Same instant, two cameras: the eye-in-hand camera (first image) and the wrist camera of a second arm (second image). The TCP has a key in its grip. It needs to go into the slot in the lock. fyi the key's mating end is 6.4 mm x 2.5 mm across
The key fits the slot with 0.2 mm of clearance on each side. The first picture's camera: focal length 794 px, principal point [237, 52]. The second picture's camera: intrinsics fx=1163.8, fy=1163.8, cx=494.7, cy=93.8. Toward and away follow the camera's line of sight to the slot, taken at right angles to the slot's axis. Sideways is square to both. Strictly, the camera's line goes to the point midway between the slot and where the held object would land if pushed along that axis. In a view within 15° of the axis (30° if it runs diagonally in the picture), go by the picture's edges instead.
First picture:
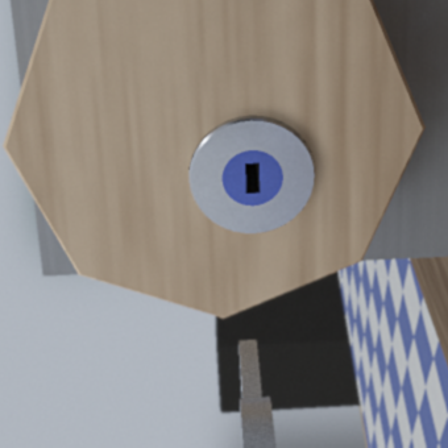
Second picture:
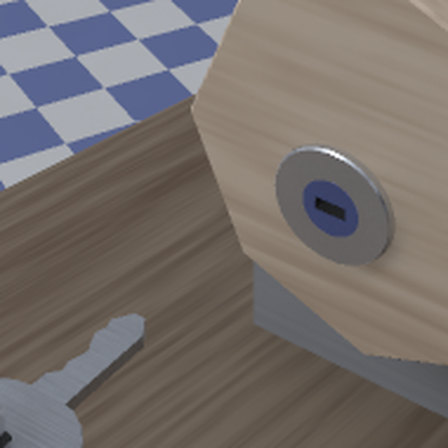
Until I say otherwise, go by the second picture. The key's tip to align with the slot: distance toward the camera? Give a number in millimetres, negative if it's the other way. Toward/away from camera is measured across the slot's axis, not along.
0.8
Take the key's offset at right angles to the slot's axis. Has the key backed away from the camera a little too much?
Yes
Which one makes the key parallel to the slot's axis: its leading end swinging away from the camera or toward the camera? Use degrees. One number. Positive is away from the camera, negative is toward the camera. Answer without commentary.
0
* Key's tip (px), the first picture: [247, 345]
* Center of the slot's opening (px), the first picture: [252, 178]
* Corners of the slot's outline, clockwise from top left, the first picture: [245, 163], [259, 162], [260, 193], [246, 193]
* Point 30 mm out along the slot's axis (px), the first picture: [262, 258]
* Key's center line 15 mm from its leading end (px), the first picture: [253, 417]
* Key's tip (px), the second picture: [140, 321]
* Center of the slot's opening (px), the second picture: [330, 208]
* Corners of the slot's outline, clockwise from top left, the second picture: [315, 196], [346, 209], [345, 221], [314, 208]
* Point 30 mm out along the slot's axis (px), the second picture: [229, 302]
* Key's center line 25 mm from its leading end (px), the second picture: [17, 427]
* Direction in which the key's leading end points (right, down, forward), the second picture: [0.45, -0.44, 0.77]
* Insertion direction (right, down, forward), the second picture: [0.45, -0.44, 0.77]
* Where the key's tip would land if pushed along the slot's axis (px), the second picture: [302, 181]
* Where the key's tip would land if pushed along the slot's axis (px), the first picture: [236, 207]
